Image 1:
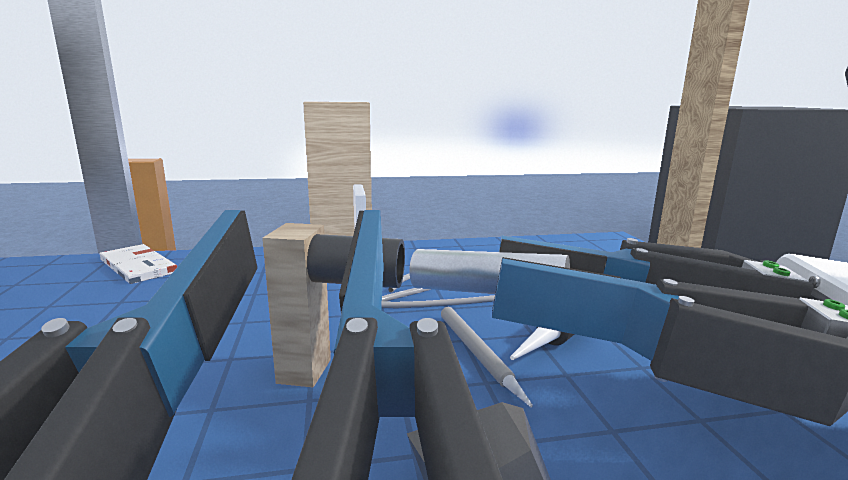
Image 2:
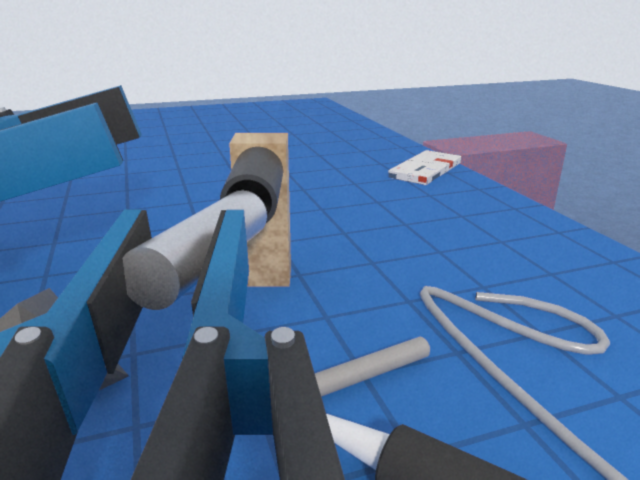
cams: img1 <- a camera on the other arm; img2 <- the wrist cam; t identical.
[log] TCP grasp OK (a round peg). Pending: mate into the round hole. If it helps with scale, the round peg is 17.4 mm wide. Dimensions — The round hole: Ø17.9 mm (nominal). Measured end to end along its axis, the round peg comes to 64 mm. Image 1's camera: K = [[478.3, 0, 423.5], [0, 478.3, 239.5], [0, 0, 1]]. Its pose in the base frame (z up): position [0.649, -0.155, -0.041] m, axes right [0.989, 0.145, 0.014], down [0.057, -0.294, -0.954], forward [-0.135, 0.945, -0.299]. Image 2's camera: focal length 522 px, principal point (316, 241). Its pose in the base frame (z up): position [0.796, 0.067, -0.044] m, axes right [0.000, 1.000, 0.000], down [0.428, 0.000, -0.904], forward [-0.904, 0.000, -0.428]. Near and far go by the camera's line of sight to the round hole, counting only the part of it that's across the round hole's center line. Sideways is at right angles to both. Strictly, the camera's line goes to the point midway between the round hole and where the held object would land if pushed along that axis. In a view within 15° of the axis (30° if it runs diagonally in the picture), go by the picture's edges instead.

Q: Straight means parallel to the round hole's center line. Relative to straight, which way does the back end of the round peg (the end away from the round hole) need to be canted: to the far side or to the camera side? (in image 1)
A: Far side
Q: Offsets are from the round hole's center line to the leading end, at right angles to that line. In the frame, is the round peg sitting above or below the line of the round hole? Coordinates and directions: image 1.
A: Below
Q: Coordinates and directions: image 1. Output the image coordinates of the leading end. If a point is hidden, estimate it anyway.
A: (418, 268)
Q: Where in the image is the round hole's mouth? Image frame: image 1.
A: (400, 263)
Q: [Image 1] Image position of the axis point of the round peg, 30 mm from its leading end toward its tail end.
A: (483, 272)
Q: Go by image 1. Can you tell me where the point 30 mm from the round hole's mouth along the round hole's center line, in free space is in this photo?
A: (468, 267)
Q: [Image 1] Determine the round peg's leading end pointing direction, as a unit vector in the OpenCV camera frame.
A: [-0.91, -0.03, 0.41]
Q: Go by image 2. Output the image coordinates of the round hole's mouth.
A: (248, 201)
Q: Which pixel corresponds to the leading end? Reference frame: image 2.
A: (244, 213)
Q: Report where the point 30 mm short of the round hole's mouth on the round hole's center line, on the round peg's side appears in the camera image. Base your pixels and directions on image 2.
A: (237, 234)
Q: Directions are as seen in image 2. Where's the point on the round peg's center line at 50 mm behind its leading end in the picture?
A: (175, 260)
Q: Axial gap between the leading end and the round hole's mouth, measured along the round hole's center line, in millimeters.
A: 8.0 mm
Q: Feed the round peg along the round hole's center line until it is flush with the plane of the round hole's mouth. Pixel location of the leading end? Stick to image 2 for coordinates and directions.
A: (247, 205)
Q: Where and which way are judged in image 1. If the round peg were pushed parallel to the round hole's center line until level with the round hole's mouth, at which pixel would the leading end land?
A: (400, 267)
